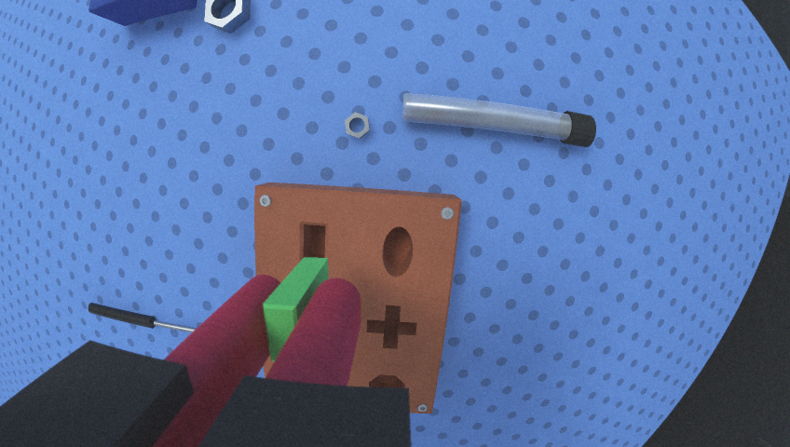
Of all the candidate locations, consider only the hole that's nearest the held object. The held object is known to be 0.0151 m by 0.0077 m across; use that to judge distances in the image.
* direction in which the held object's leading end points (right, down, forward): [0.01, -0.19, 0.98]
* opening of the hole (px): (313, 245)
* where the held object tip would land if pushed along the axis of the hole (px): (332, 254)
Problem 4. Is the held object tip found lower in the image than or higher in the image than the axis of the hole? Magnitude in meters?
lower, 0.003 m
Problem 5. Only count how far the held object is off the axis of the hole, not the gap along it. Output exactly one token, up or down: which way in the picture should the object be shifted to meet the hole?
up
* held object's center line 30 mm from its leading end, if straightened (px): (292, 322)
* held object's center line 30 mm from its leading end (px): (290, 322)
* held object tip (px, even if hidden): (317, 279)
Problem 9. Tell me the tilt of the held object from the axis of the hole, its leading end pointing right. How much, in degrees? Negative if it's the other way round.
+0.9
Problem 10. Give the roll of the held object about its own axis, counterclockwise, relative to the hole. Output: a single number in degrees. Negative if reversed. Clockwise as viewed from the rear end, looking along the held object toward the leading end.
+3.3
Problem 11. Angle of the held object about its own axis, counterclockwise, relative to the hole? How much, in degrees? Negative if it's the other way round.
+3.3
